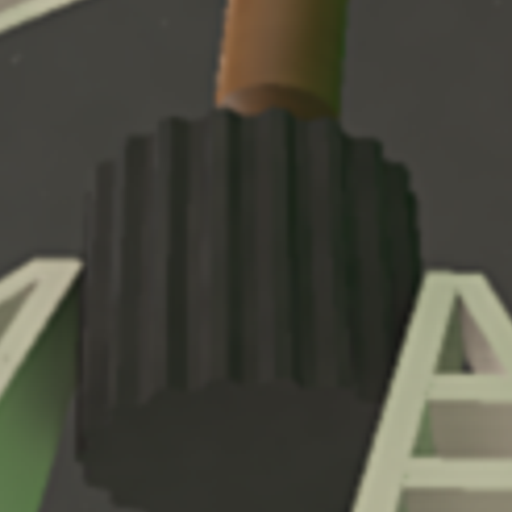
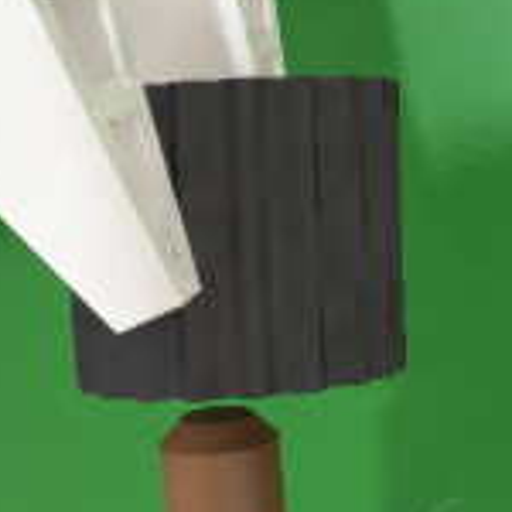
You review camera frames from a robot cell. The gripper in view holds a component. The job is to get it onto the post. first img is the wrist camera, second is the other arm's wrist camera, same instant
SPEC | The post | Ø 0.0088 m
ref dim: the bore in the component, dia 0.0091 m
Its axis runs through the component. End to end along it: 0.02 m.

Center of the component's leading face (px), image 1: (251, 205)
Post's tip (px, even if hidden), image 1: (275, 142)
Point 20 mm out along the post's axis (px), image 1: (254, 402)
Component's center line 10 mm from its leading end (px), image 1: (252, 331)
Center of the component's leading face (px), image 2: (241, 374)
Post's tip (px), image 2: (217, 414)
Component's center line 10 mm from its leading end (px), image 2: (234, 230)
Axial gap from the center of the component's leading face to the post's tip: 3.4 mm
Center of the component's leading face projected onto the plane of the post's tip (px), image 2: (245, 421)
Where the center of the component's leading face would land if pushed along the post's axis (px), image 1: (255, 165)

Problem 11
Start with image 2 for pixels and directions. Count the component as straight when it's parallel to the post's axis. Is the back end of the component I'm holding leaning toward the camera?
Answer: No.

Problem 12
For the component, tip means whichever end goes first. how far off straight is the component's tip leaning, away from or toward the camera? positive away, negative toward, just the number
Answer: -5°

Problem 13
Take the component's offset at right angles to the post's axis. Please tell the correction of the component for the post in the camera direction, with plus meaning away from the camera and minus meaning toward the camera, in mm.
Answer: +2.7 mm

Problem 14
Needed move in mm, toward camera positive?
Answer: -2.7 mm

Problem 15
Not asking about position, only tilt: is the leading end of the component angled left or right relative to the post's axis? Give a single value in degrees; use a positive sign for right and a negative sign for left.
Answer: -1
